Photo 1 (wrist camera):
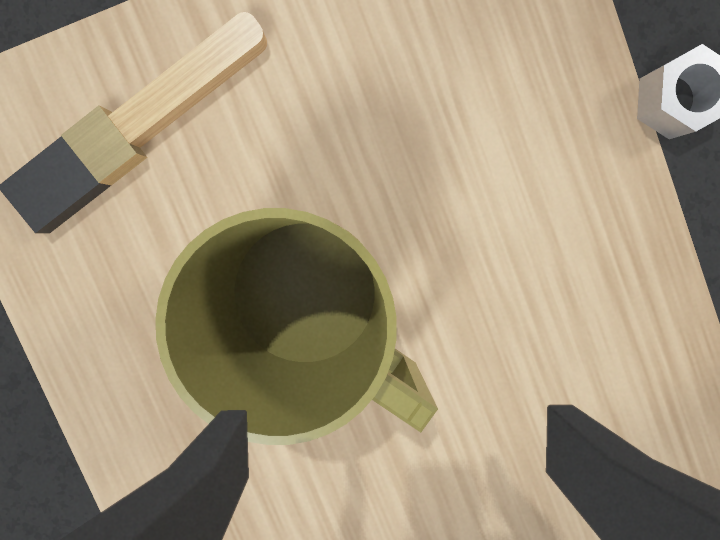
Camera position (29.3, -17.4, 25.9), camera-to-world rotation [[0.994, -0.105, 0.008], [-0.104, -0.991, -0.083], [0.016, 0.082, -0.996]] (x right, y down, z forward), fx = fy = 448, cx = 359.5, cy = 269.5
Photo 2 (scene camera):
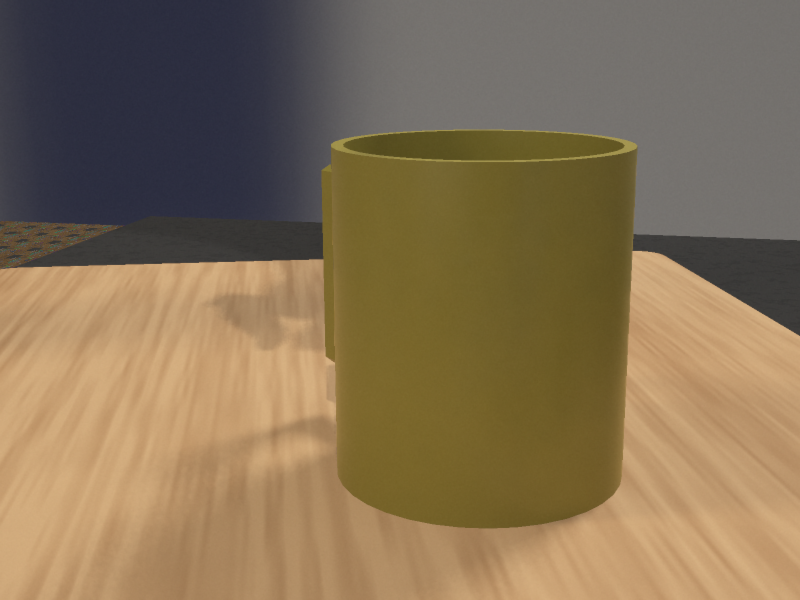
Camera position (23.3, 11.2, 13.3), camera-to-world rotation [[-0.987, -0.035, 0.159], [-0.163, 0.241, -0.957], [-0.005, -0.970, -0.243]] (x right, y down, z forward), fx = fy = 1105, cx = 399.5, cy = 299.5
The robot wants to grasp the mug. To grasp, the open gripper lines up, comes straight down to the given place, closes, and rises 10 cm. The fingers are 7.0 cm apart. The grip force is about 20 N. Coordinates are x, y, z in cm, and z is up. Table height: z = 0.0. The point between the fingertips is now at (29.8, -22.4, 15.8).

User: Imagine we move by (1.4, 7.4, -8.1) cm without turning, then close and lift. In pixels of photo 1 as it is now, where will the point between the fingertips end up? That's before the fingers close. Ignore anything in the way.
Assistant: (393, 167)

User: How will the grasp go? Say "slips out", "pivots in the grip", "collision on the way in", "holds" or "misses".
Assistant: misses

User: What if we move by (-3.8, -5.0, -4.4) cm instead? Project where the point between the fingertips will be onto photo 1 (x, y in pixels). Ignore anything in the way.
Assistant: (287, 537)

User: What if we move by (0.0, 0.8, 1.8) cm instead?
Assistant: (406, 447)

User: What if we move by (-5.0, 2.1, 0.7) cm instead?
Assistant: (159, 390)

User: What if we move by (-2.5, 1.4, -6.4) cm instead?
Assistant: (309, 335)

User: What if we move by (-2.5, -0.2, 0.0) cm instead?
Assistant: (291, 463)

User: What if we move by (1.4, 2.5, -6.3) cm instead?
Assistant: (412, 294)

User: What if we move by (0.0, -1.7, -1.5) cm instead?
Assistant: (398, 475)
